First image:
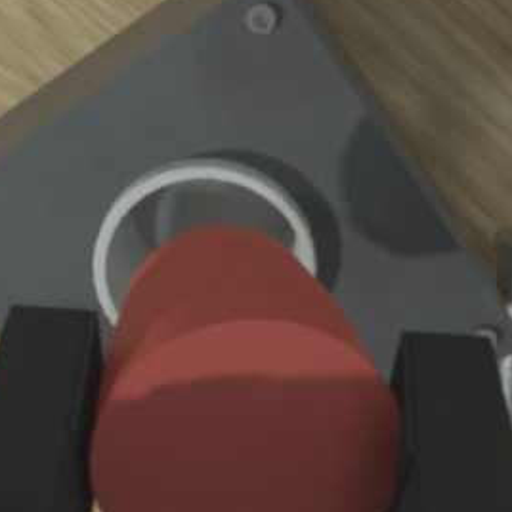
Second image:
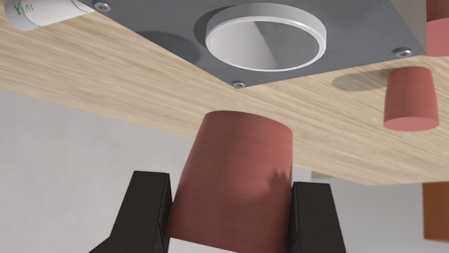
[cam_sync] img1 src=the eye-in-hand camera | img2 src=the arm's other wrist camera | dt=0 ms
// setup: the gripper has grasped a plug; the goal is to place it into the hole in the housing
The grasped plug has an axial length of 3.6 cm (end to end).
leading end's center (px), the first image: (220, 313)
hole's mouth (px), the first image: (204, 273)
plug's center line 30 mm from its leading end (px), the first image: (243, 430)
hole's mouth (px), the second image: (264, 48)
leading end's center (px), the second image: (248, 126)
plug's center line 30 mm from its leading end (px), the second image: (227, 226)
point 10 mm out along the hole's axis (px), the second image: (262, 78)
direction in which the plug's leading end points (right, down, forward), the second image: [0.21, -0.94, 0.25]
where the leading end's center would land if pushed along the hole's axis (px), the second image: (254, 53)
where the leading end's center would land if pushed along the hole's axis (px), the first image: (224, 249)
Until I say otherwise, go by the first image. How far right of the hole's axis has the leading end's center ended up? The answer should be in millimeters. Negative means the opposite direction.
2.8
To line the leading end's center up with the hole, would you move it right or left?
left
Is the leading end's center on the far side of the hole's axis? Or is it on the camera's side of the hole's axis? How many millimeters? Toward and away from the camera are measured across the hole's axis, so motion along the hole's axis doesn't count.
camera's side, 4.5 mm
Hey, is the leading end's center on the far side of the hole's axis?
no
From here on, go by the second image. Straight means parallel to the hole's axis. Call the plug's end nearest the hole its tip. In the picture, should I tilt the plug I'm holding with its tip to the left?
Yes
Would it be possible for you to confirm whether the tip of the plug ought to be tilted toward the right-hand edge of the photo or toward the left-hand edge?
It ought to be tilted toward the left-hand edge.
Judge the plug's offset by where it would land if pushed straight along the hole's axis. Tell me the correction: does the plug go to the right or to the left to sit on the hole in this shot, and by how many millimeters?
To the right, 3.1 millimeters
